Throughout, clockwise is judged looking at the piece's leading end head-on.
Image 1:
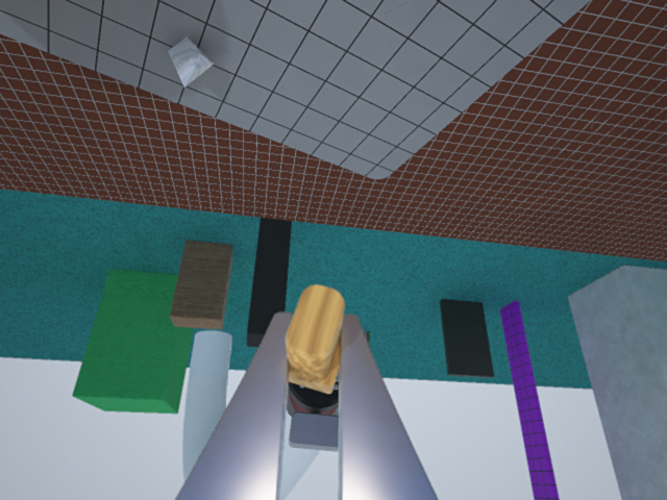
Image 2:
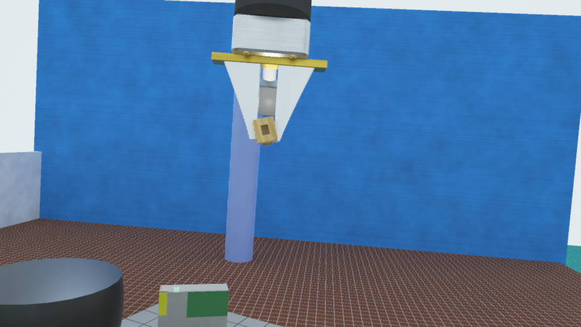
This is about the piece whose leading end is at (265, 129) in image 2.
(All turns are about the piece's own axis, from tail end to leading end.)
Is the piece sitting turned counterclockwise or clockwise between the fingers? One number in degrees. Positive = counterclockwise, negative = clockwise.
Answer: 15

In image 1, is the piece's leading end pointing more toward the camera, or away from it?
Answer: Away

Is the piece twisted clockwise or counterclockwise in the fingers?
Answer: Counterclockwise
